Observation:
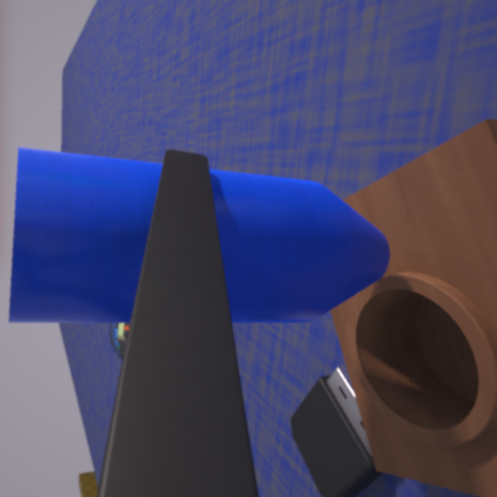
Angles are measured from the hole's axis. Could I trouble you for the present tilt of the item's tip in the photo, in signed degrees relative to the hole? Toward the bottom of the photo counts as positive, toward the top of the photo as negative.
+9°
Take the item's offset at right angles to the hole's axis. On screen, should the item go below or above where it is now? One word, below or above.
below
